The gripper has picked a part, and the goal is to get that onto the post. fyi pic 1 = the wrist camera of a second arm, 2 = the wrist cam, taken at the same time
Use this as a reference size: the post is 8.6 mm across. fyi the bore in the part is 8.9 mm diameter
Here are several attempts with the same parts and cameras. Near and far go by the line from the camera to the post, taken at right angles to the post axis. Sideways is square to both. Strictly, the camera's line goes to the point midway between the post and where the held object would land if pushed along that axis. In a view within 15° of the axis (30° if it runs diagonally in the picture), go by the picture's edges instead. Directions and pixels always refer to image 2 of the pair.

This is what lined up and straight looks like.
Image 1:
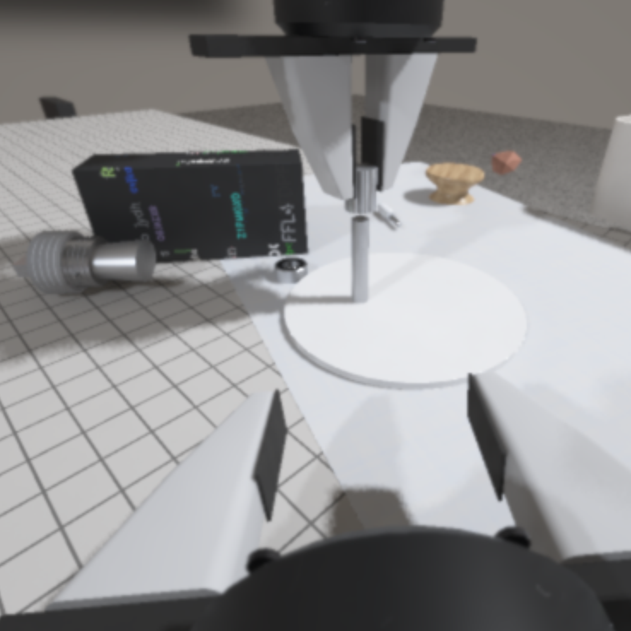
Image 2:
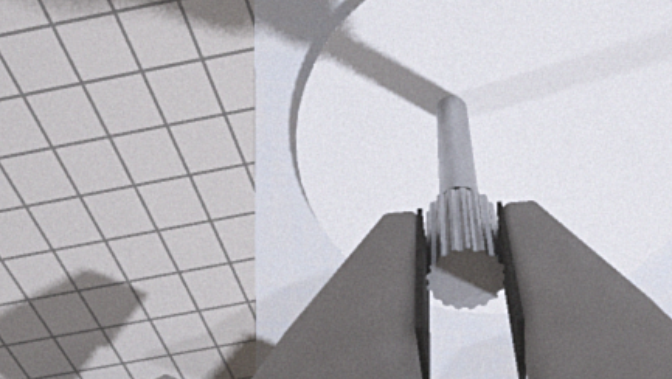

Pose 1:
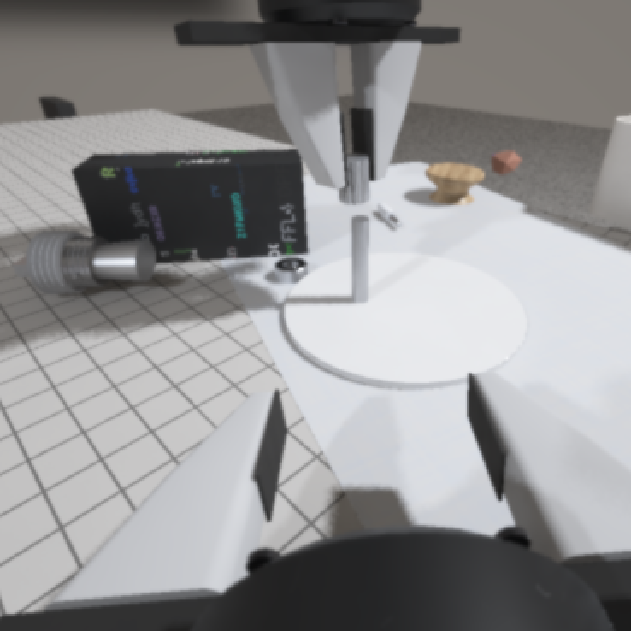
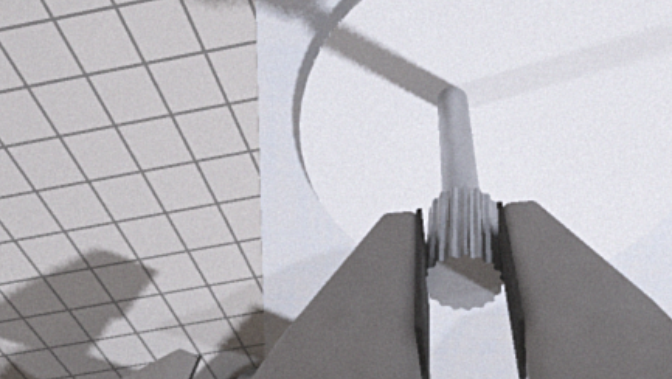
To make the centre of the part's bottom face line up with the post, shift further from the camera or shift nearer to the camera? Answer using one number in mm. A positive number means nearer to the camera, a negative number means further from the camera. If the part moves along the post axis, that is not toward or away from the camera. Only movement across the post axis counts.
-4.5
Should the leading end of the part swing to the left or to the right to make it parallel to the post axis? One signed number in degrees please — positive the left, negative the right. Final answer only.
4
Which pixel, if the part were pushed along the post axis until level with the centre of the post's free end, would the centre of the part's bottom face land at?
(461, 187)
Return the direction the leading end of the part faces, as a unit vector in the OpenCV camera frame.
[0.02, -0.54, 0.84]

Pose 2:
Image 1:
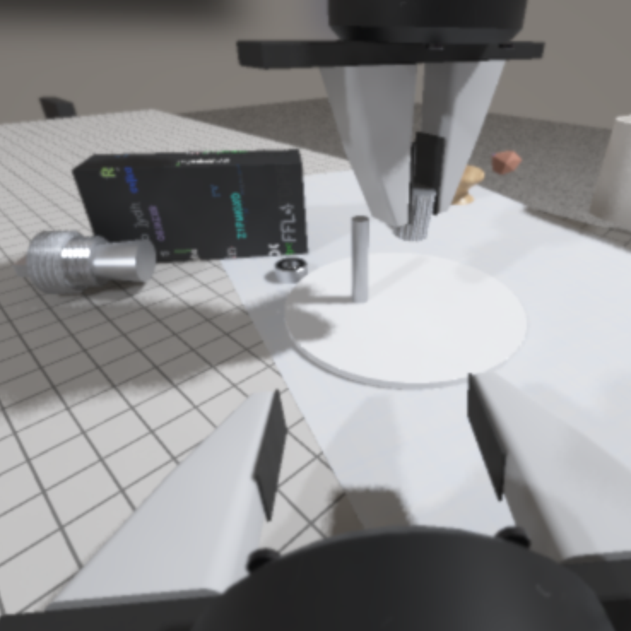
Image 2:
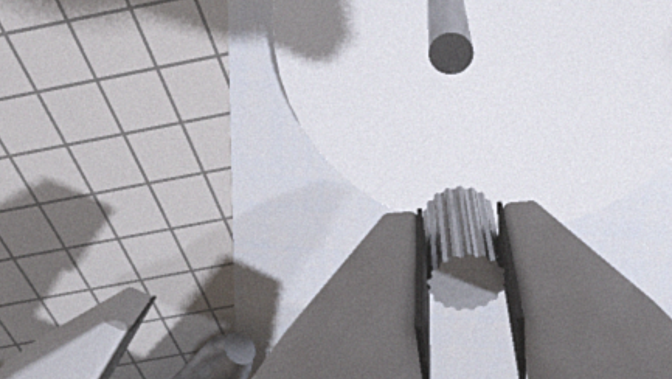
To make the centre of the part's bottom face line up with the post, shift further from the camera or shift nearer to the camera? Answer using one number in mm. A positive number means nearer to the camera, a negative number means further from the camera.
34.2
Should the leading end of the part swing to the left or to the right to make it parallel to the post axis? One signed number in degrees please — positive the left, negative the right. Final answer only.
-2
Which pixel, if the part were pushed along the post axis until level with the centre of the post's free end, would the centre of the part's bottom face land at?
(457, 202)
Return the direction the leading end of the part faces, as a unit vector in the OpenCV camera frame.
[-0.08, -0.53, 0.85]

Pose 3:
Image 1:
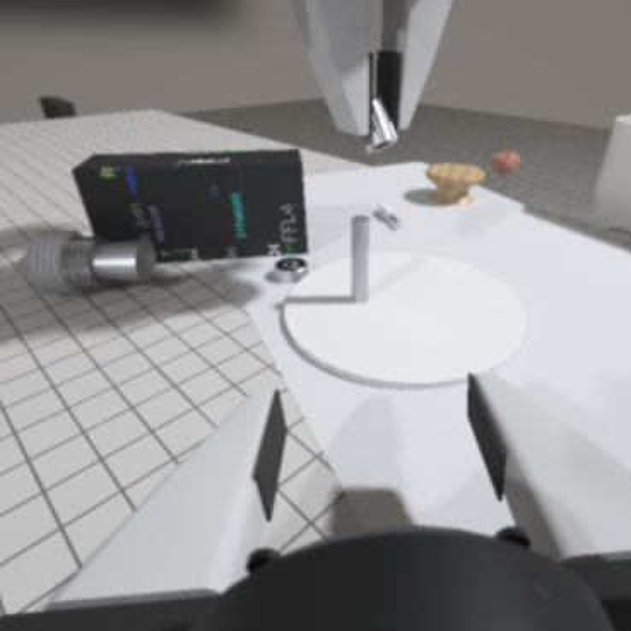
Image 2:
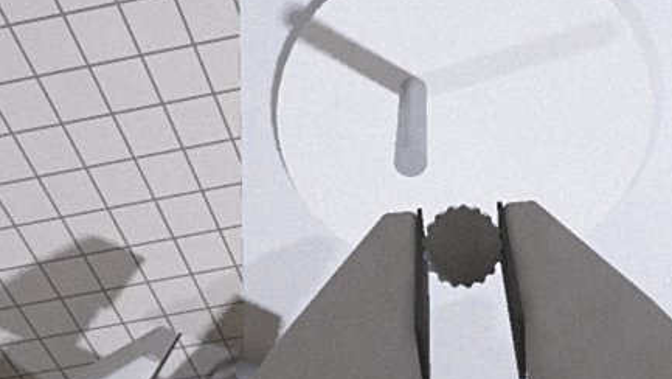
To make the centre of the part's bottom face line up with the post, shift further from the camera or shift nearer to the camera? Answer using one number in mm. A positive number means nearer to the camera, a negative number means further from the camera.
-0.2
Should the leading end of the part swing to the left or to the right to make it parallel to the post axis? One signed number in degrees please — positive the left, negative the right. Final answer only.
3
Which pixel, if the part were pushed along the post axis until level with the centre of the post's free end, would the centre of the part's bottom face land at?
(456, 160)
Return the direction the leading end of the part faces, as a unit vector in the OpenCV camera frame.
[0.02, 0.13, 0.99]

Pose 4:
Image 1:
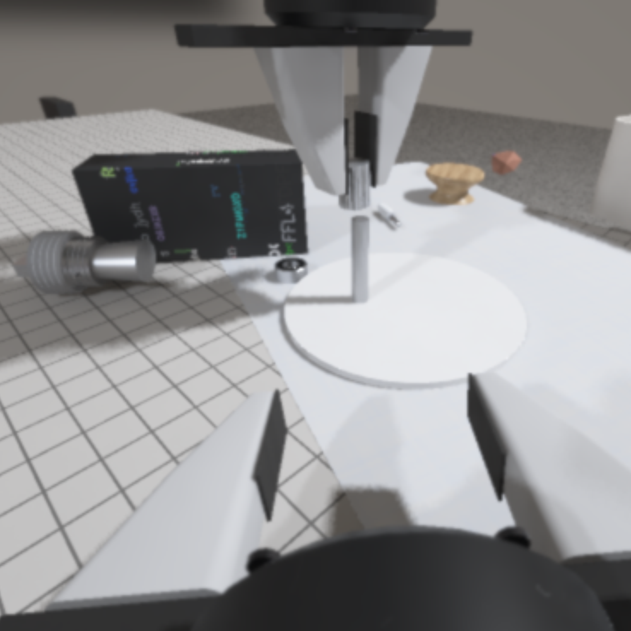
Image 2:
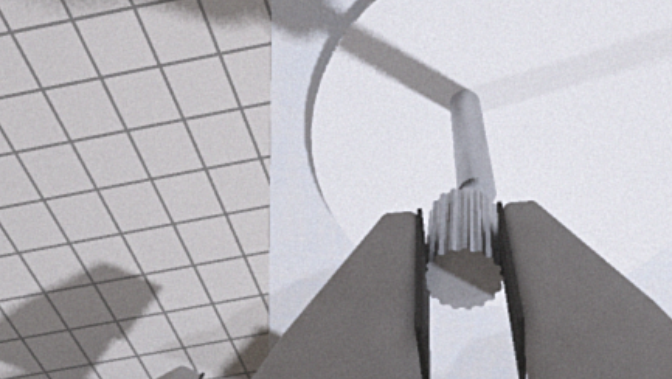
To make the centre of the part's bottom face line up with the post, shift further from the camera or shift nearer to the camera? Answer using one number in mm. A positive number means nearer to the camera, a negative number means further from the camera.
0.0
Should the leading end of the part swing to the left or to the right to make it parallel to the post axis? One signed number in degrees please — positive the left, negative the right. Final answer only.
4
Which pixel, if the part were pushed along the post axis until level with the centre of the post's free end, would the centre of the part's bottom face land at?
(462, 195)
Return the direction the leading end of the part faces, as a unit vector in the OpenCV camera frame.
[0.02, -0.45, 0.89]

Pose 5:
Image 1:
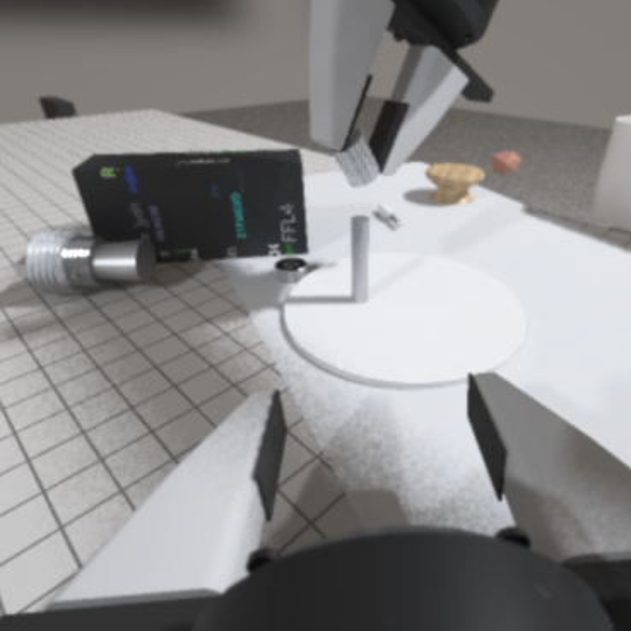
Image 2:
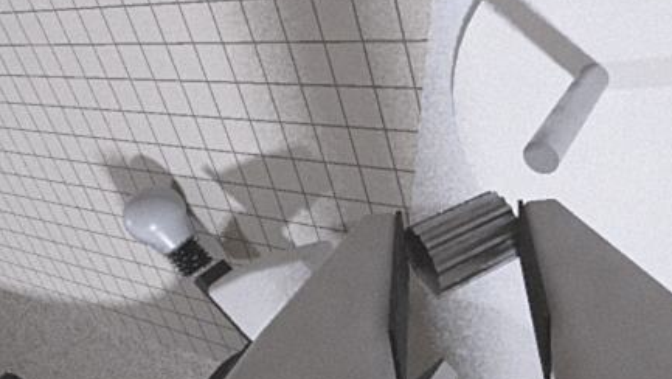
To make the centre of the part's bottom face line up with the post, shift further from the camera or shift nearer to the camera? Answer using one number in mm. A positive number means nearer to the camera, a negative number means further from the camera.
3.5
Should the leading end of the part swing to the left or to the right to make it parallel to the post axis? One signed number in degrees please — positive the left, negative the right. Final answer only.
27
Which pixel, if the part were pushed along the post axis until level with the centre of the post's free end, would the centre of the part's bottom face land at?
(537, 170)
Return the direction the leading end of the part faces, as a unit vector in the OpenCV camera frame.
[0.85, -0.31, 0.43]
